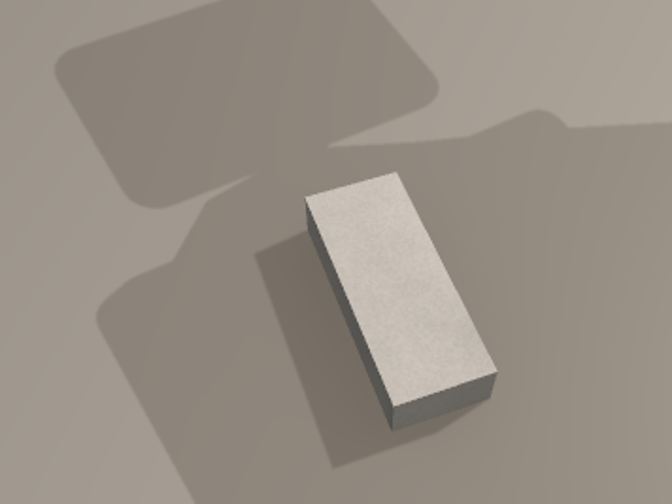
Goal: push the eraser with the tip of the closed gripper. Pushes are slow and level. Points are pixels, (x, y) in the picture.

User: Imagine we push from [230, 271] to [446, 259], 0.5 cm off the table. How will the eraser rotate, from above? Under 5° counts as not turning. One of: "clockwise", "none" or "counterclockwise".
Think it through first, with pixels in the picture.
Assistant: In the picture, it goes mostly right.
The center of mass is at [394, 294]. Projected to the push's height, it's at [393, 298].
The push's line passes above the center of mass.
Pushing right, above the center of mass, turns it clockwise.
Answer: clockwise
